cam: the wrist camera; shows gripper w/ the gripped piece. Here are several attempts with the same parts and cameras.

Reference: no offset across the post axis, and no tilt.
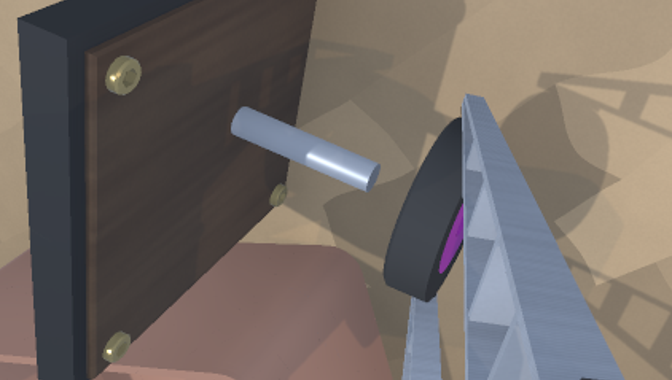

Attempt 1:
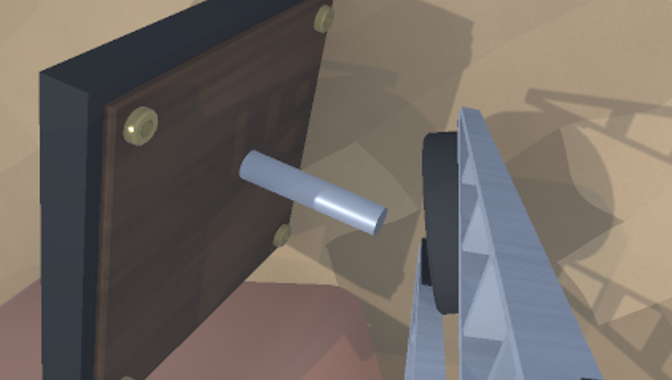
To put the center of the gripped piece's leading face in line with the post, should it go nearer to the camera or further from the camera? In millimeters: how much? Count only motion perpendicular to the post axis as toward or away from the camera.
Nearer, 0.6 mm
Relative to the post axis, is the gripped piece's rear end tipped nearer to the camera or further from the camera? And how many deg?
Further, 4°
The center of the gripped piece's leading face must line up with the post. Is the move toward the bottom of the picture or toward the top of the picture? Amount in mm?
Down, 4.1 mm
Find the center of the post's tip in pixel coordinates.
(380, 221)

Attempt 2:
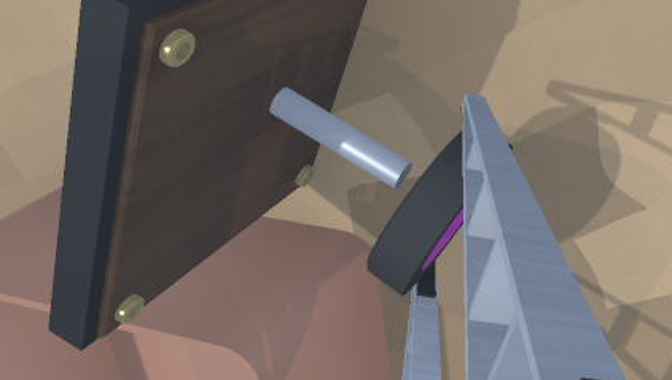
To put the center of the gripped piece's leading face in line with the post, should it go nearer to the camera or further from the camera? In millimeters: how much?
Further, 0.6 mm
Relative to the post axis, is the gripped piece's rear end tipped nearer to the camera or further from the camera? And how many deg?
Further, 3°
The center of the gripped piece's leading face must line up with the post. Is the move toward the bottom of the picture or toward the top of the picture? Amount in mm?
Up, 1.4 mm
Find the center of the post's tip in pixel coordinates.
(403, 175)

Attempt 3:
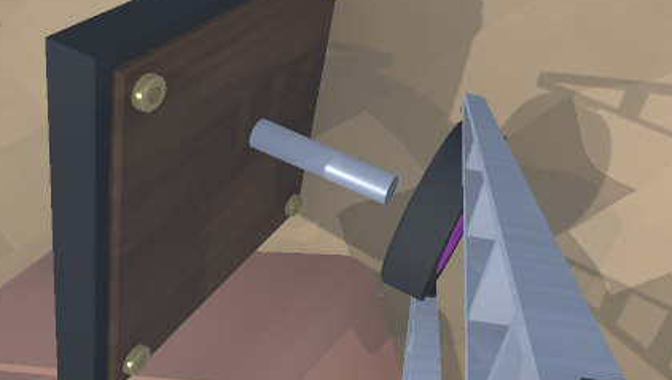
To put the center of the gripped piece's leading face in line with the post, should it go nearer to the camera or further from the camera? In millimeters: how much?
Further, 0.9 mm
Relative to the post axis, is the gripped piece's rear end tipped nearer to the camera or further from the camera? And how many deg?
Further, 3°
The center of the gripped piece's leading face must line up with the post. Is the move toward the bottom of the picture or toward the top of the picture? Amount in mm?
Down, 1.3 mm
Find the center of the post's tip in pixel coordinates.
(391, 190)

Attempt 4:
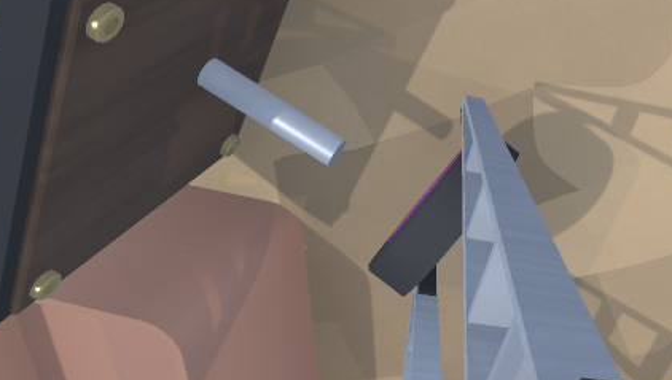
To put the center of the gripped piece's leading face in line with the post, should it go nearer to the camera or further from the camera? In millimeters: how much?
Further, 0.8 mm
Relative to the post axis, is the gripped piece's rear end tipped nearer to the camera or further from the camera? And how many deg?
Further, 5°
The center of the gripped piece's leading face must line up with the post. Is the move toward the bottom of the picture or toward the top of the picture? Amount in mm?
Down, 2.5 mm
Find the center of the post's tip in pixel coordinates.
(337, 153)

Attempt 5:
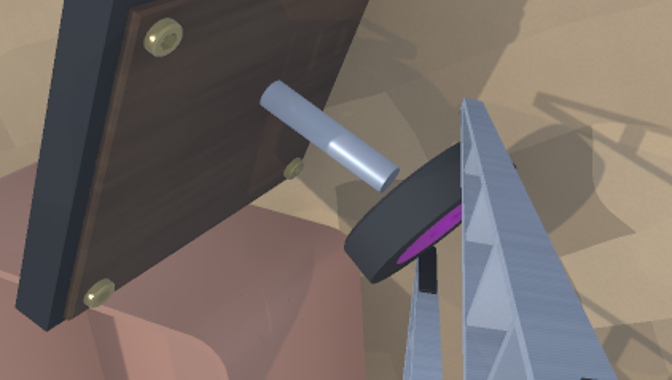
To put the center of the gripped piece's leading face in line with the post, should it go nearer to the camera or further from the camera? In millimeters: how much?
Nearer, 3.1 mm
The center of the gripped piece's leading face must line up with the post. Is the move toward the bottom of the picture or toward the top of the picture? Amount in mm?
Down, 1.7 mm
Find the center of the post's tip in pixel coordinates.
(390, 180)

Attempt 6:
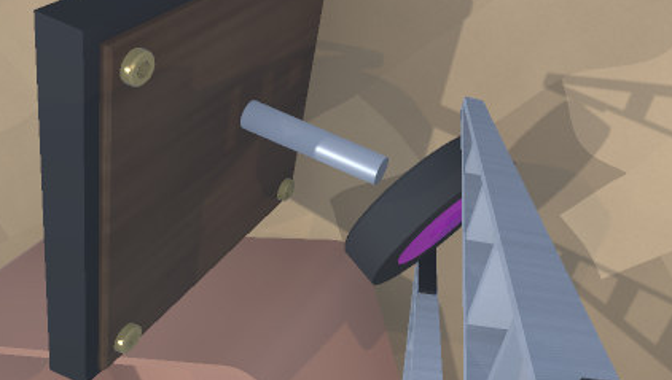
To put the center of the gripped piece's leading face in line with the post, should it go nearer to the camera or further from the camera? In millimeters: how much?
Further, 1.2 mm
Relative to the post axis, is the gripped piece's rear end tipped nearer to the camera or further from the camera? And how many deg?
Nearer, 2°
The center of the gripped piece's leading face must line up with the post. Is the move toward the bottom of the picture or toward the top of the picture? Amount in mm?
Up, 0.8 mm
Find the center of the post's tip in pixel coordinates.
(381, 171)

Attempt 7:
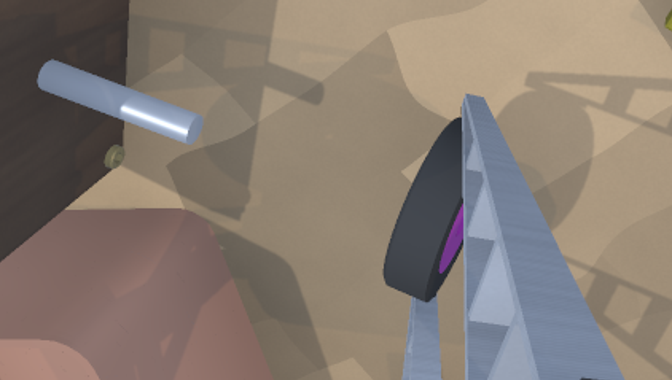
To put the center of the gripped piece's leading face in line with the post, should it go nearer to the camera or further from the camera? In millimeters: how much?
Nearer, 1.2 mm
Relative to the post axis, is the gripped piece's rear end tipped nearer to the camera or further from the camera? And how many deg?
Nearer, 5°
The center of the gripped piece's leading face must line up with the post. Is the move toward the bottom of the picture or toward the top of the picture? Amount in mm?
Down, 3.3 mm
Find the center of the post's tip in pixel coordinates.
(195, 130)
